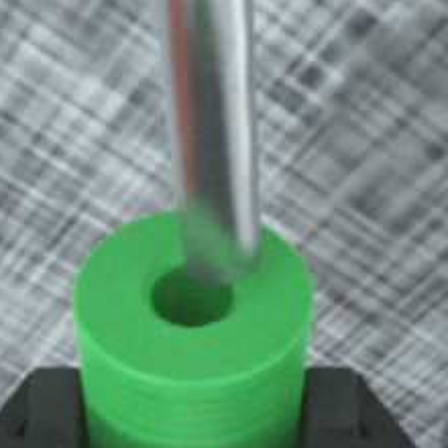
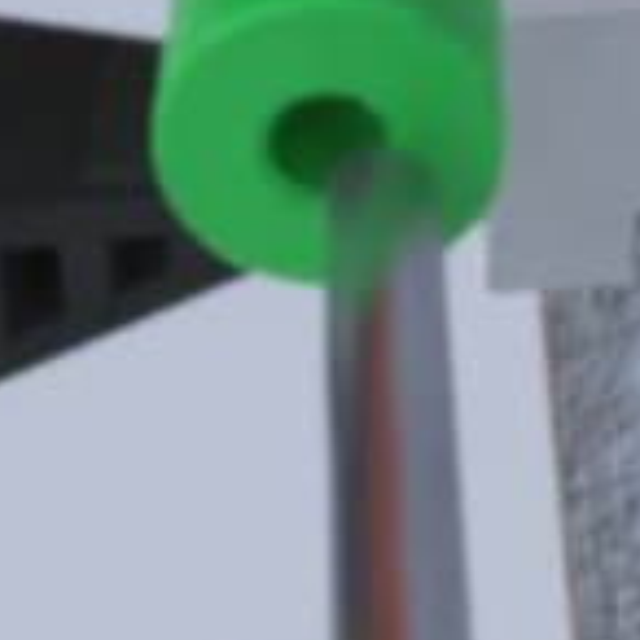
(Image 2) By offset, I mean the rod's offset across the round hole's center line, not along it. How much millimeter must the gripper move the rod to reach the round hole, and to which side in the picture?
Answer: 3.5 mm to the left
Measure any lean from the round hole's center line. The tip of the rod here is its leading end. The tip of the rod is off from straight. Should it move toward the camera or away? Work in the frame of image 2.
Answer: toward
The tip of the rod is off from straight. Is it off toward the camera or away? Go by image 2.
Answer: away
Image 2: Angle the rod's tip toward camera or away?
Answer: toward
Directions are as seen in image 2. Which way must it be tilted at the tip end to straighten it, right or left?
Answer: right
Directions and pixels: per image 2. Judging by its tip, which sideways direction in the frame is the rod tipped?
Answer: Left
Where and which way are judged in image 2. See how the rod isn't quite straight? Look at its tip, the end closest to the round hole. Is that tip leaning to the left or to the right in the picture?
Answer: Left
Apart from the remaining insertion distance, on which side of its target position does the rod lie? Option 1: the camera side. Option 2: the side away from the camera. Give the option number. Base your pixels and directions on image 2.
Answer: 2
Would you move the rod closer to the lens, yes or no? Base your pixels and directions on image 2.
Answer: Yes
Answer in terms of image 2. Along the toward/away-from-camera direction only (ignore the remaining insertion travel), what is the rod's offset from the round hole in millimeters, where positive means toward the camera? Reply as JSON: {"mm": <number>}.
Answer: {"mm": -2.6}
